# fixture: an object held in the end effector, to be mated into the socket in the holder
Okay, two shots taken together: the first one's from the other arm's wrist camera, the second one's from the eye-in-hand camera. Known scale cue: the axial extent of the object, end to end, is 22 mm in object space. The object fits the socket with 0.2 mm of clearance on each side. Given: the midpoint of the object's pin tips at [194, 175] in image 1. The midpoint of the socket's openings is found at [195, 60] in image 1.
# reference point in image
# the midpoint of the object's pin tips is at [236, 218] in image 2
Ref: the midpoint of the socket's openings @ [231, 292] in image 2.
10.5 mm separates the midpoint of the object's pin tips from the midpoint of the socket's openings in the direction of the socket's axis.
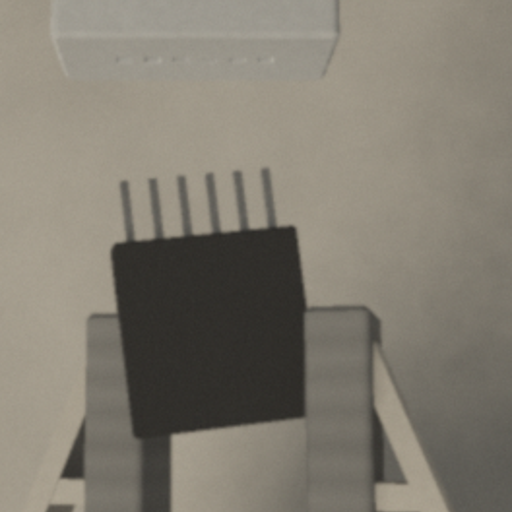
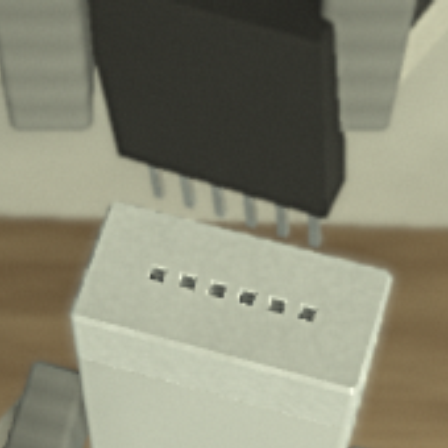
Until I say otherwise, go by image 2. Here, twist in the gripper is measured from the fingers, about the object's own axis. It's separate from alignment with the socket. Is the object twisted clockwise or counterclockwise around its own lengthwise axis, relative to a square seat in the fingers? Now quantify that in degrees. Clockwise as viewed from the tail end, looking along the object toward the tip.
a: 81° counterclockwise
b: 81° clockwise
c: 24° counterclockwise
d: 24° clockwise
d

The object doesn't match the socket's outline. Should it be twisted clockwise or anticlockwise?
anticlockwise

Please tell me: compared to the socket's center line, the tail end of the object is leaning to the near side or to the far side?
Far side

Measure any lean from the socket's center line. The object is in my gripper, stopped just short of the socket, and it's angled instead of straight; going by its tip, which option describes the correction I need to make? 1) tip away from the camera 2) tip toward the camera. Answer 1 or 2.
1

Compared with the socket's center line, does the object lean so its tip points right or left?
Right

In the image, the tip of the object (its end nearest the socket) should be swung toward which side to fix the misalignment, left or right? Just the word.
left

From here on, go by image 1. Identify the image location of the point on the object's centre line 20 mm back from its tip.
[222, 399]

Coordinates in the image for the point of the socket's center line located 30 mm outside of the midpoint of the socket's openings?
[194, 396]

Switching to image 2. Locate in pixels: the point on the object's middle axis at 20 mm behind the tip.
[210, 20]

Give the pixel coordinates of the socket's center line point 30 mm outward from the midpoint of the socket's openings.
[246, 37]

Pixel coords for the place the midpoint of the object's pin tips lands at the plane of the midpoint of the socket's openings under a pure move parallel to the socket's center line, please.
[232, 292]

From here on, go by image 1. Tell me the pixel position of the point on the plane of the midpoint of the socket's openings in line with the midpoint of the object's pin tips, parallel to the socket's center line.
[194, 60]
